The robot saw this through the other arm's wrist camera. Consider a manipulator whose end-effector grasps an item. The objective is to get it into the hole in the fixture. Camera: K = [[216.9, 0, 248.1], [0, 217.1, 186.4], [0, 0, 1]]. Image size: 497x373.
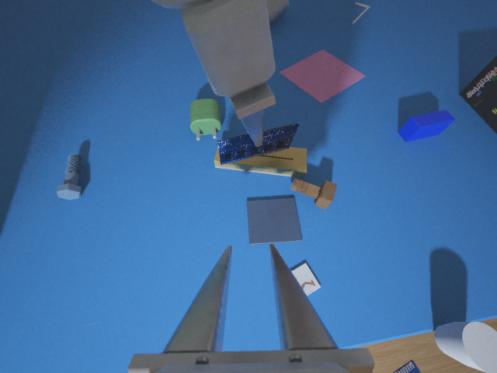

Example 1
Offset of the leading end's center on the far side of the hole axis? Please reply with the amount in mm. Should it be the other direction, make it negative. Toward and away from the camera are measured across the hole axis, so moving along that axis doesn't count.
-8.6

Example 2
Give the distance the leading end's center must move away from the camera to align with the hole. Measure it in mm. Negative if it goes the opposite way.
8.6

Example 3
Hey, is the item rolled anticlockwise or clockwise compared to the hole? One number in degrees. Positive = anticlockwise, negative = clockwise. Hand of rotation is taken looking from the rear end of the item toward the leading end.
25

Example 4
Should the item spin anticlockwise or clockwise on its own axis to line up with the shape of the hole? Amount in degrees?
clockwise, 25°

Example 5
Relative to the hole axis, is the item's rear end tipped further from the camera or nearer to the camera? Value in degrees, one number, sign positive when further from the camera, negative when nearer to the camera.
-11

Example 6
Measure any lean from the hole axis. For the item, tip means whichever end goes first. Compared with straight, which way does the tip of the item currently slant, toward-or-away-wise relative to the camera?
Away from the camera

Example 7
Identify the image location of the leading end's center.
(255, 156)

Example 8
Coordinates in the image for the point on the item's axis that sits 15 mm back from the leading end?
(256, 148)

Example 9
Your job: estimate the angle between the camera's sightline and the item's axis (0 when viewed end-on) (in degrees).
30°

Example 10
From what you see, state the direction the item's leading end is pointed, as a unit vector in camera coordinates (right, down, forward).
[-0.06, 0.37, 0.93]

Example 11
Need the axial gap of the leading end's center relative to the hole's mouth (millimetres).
7.7 mm

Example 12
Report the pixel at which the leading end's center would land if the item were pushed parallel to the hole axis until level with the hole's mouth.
(255, 160)
